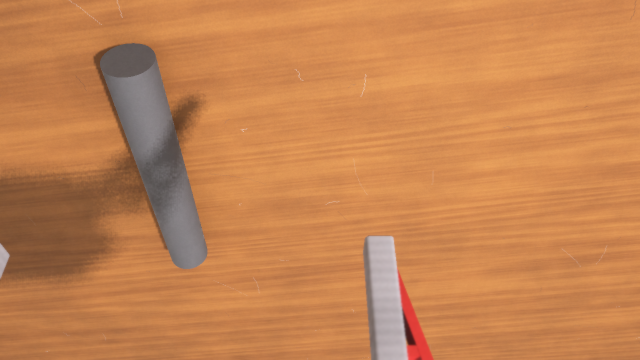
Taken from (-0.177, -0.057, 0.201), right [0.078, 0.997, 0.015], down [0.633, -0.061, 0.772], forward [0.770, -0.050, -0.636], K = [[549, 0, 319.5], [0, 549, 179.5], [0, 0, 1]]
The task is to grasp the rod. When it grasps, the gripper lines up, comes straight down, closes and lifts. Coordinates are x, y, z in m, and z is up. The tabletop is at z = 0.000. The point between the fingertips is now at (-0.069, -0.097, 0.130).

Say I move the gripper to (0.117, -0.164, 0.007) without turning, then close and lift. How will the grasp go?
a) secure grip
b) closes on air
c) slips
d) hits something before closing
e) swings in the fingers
a

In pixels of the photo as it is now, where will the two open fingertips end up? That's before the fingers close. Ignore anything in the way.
(120, 245) and (252, 244)
